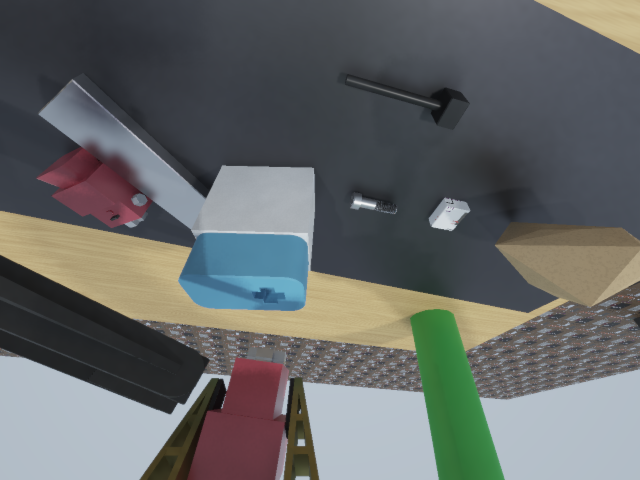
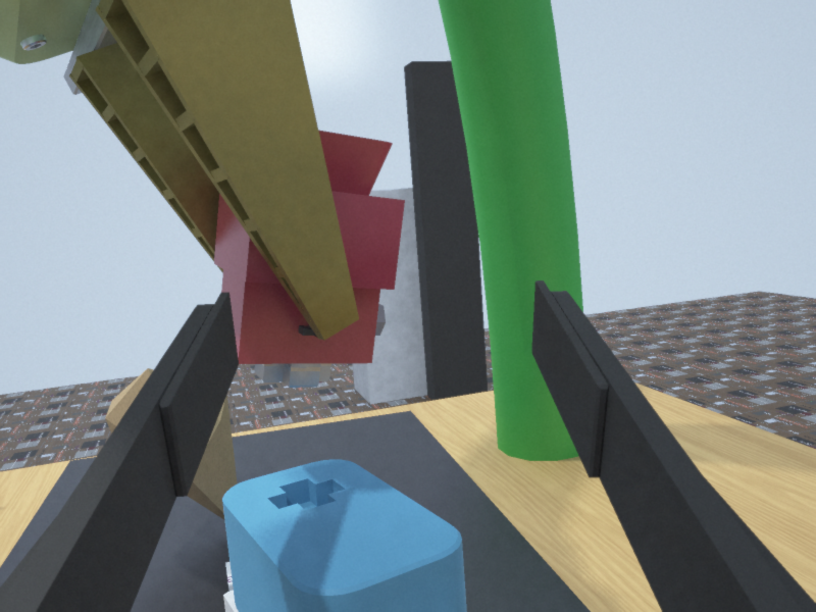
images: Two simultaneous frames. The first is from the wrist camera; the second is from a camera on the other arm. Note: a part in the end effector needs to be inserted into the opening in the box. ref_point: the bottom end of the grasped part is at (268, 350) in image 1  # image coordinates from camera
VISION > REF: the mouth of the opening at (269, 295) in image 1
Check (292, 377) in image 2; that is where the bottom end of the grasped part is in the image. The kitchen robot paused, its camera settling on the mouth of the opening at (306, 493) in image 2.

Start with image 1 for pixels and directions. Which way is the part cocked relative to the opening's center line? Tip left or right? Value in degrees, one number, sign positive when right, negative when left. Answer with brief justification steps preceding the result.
Tip at (268, 350)
30 mm back along its center line: (251, 430)
If it were straight, that would be at (255, 431)
The difference has a component of 4.3 px left
At about 2.59 px/mm, that's 4.3 / 2.59 = 1.7 mm
Its tail end leans asin(1.7 / 30) = 3° that way, so its tip points right
=> 3
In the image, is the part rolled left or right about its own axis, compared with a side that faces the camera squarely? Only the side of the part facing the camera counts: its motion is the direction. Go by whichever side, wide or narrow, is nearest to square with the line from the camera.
Left
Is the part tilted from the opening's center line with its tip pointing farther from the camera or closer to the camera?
Closer
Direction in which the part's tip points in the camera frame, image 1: [0.12, -0.85, 0.51]
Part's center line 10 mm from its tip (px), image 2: (296, 336)
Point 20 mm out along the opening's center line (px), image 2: (298, 412)
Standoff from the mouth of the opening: 27.3 mm
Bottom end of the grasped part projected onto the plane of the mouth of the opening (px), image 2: (303, 486)
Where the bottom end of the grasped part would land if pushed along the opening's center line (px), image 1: (277, 296)
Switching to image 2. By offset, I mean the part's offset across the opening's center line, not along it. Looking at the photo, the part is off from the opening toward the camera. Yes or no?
No
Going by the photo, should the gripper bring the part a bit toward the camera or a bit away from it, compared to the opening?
A bit toward the camera, 4.3 mm.
